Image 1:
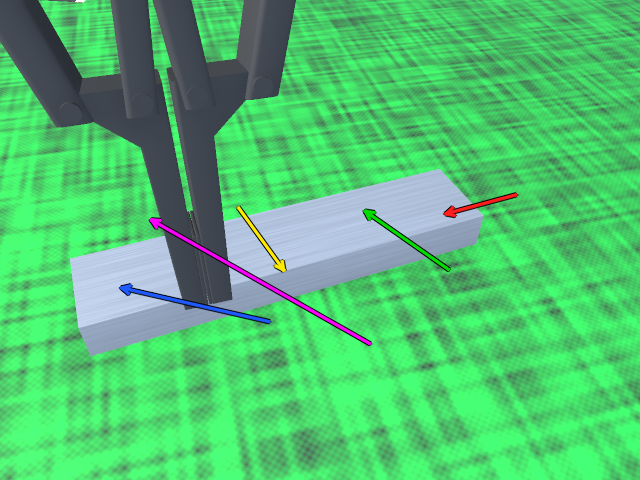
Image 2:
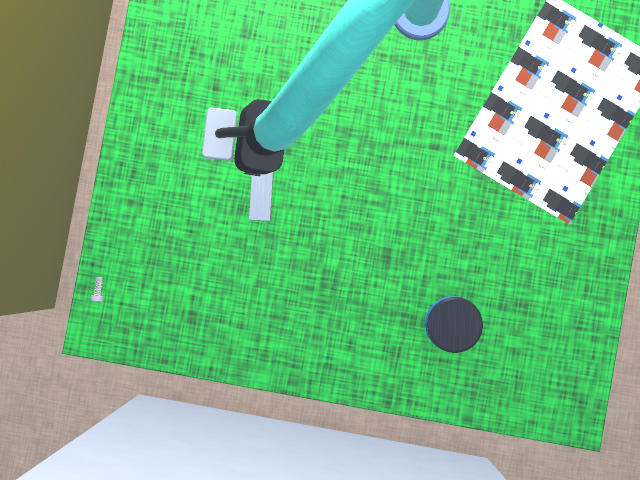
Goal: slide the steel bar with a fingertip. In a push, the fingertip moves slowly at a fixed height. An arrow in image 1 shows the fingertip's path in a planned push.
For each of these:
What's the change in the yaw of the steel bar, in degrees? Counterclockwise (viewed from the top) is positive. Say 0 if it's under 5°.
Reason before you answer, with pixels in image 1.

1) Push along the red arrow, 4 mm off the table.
Center of mass: (287, 250)
Path: (515, 194) to (446, 213)
The line of the push goes through the center of mass.
That leaves almost no lever to turn it.
Answer: 0
